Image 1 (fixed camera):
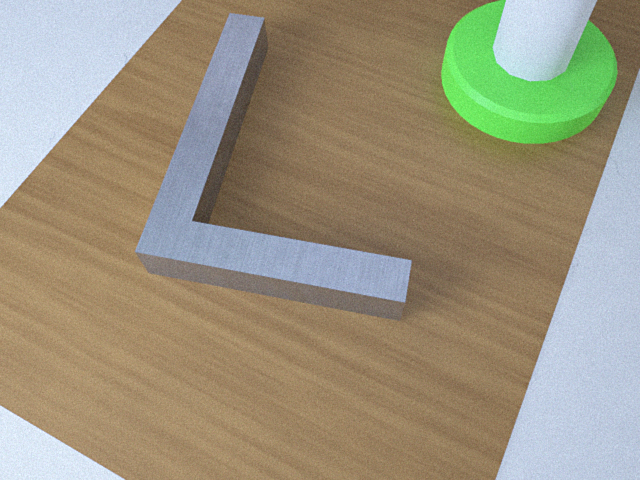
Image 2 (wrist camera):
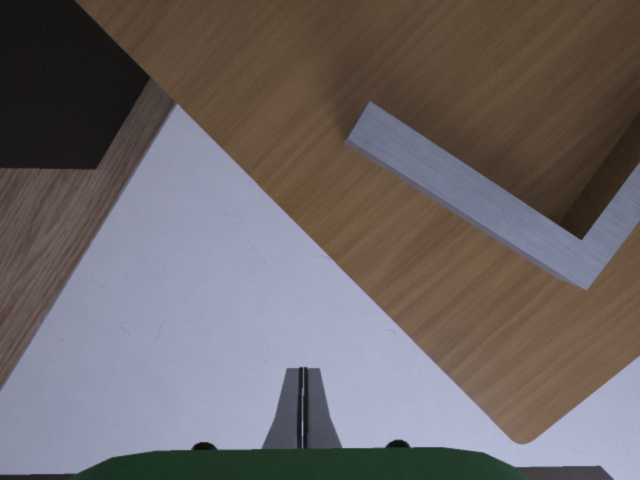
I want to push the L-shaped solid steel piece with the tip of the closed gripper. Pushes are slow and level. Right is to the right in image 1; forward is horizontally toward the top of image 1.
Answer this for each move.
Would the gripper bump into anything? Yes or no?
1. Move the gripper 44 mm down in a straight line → No
